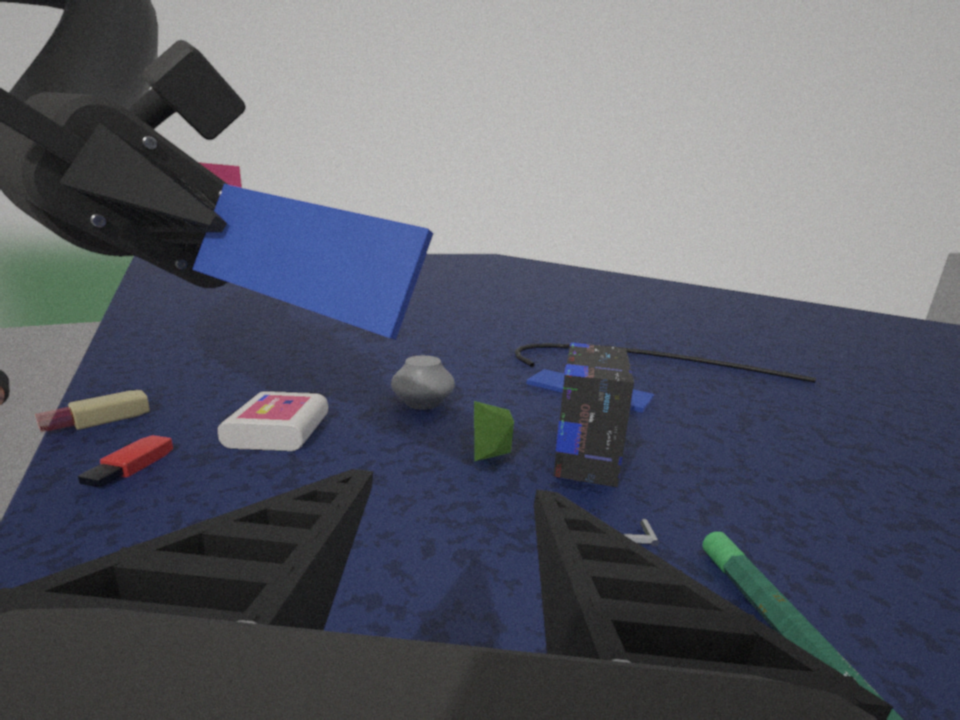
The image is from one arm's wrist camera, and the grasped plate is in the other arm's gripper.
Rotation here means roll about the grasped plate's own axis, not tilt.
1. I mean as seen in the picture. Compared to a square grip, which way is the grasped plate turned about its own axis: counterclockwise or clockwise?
counterclockwise
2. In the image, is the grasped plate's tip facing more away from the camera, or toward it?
toward
